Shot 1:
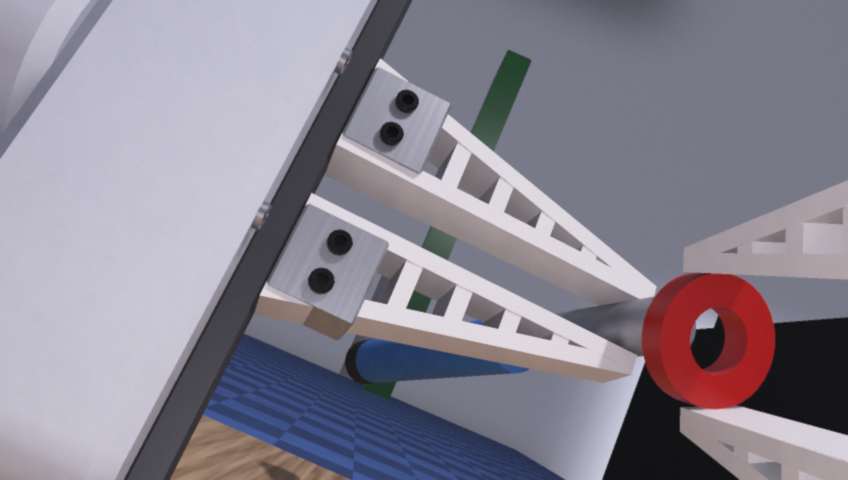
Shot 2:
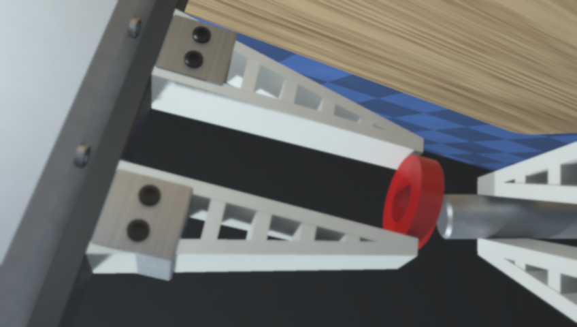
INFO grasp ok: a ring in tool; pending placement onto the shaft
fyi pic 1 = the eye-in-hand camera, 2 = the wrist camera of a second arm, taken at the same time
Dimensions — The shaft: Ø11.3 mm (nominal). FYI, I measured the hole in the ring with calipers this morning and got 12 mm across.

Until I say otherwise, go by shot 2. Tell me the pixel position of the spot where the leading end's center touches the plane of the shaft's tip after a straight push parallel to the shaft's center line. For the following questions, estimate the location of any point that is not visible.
(440, 205)
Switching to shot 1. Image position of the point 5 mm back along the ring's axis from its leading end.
(715, 340)
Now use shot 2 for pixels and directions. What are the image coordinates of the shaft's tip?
(441, 216)
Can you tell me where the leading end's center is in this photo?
(422, 205)
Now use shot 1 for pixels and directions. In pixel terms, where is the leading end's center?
(697, 337)
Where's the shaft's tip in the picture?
(677, 322)
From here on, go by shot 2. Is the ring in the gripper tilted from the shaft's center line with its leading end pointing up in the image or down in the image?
down
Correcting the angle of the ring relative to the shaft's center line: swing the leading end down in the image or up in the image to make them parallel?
up
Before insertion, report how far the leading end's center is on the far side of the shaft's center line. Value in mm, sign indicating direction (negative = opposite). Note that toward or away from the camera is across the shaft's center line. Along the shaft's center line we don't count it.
+1.0
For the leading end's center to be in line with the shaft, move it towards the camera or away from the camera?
towards
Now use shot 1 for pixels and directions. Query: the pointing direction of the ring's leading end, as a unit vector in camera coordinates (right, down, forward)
[-0.30, 0.01, 0.95]
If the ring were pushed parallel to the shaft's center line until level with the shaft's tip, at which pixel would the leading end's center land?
(678, 339)
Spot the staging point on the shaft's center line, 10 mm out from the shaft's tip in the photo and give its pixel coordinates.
(720, 317)
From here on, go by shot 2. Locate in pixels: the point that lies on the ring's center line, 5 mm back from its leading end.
(404, 200)
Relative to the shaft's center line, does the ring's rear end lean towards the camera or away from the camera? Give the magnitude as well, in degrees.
towards, 6.5 deg
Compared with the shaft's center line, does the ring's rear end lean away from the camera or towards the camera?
towards
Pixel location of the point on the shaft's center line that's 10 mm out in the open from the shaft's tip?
(402, 216)
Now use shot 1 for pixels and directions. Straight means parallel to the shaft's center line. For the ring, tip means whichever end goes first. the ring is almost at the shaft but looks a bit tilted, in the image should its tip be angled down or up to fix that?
its tip should be angled down.
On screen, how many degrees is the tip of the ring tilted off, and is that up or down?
9.6°, up
